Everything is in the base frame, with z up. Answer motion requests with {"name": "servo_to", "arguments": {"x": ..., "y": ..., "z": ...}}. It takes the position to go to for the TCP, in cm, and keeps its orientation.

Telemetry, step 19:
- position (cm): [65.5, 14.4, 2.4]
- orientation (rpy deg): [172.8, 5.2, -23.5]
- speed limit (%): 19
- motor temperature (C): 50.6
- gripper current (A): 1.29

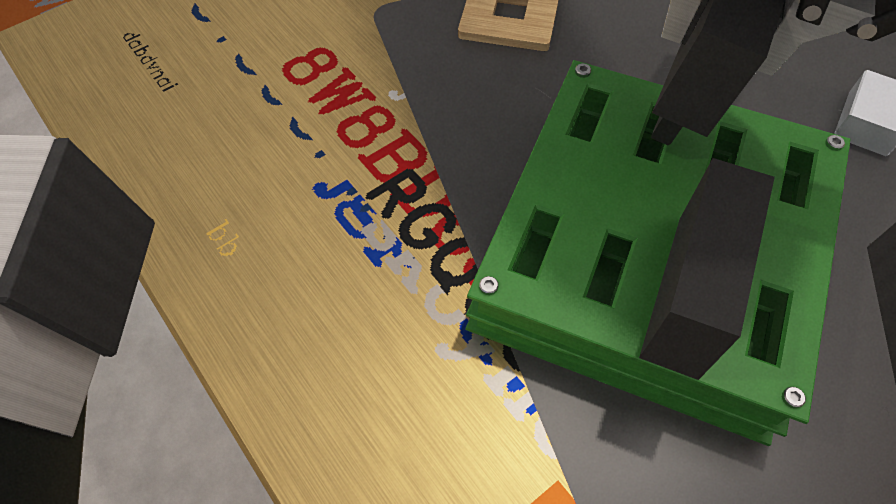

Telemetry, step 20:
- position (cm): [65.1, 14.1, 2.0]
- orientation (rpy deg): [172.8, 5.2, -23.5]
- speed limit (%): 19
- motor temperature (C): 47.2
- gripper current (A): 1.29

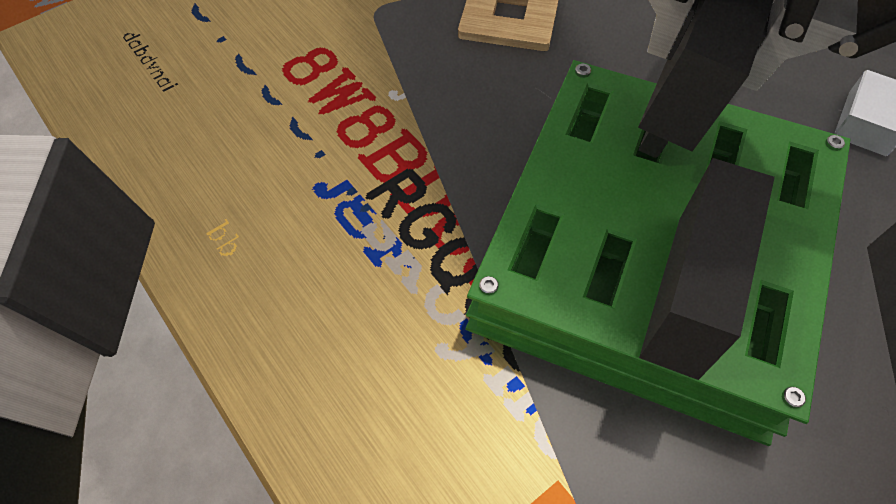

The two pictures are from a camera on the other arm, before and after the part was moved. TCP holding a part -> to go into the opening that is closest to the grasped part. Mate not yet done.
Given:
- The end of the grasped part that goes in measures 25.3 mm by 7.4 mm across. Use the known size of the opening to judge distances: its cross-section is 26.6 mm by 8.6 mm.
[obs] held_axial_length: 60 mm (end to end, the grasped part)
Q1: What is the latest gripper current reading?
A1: 1.29 A
